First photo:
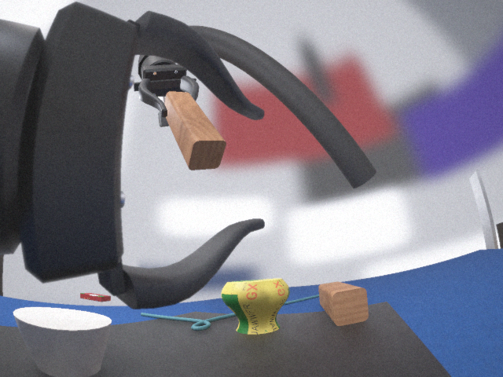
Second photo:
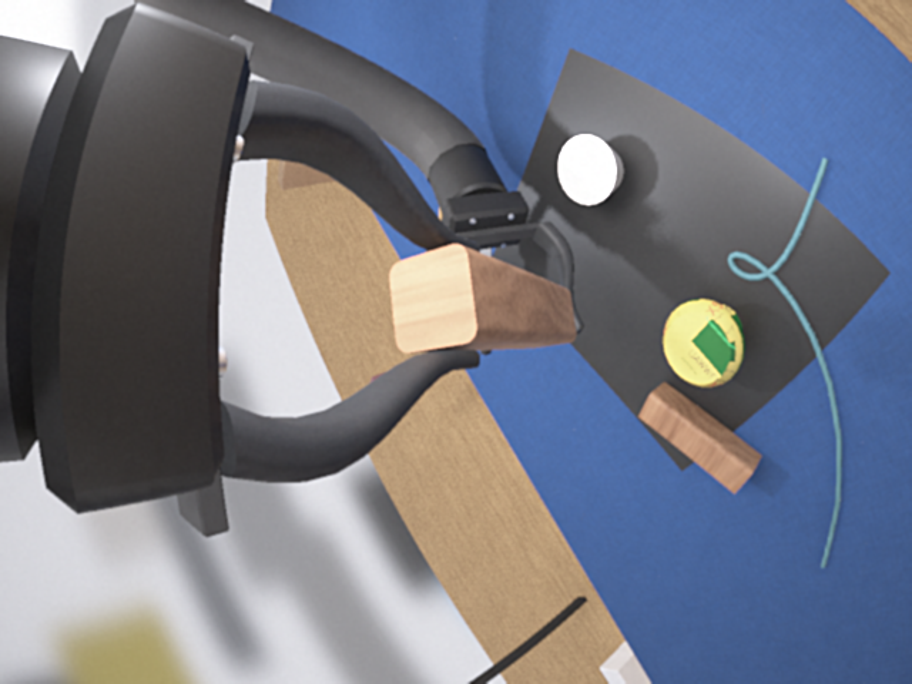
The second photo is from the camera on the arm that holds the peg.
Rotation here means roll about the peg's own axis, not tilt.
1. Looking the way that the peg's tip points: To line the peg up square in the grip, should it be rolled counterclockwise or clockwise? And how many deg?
clockwise, 8.2 degrees
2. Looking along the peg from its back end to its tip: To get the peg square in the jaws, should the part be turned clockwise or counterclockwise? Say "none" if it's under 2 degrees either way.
clockwise
